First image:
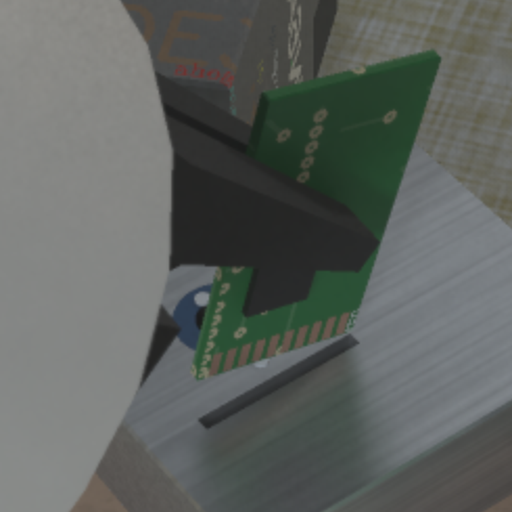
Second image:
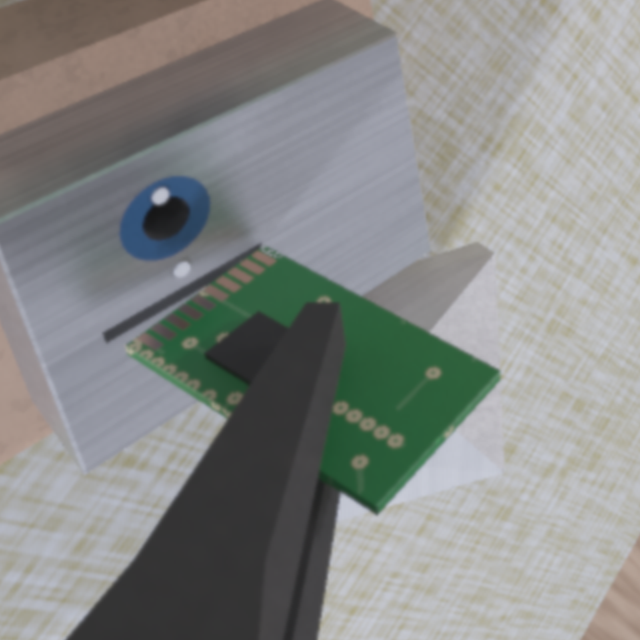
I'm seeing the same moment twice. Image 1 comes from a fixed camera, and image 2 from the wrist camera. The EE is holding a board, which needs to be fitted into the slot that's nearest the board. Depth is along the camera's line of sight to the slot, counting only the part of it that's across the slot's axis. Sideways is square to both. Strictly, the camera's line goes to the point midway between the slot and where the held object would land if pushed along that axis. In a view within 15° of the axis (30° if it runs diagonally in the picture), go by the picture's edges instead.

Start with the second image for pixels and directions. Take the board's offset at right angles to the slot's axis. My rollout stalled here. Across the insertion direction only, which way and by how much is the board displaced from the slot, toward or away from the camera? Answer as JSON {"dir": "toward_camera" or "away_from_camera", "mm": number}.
{"dir": "toward_camera", "mm": 1.3}

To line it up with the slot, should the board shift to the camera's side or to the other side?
the other side

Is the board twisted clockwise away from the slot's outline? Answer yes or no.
Yes

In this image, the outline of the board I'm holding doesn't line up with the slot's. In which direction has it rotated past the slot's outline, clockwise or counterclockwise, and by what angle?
Clockwise, 3°.

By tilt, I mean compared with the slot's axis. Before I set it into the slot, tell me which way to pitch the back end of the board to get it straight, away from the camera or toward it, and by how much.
Toward the camera by 9°

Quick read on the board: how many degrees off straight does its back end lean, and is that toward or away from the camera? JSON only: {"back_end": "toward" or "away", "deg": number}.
{"back_end": "away", "deg": 9}

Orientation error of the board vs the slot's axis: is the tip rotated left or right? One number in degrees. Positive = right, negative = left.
-10

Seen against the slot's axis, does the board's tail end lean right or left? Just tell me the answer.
right
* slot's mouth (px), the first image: x=279, y=380
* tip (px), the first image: x=272, y=352
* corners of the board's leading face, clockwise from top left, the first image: x=190, y=372, x=344, y=323, x=351, y=332, x=197, y=382
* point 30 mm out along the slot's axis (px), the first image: x=274, y=199
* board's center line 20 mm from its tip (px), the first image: x=309, y=226
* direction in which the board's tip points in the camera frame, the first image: [-0.17, 0.66, 0.73]
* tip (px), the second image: x=199, y=295
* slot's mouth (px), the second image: x=187, y=290
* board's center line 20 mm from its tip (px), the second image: x=309, y=360
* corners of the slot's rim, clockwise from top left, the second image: x=102, y=332, x=261, y=241, x=264, y=252, x=106, y=343
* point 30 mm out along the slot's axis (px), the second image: x=306, y=410
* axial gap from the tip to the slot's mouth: 3.8 mm
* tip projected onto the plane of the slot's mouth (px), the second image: x=185, y=282
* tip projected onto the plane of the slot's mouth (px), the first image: x=273, y=373
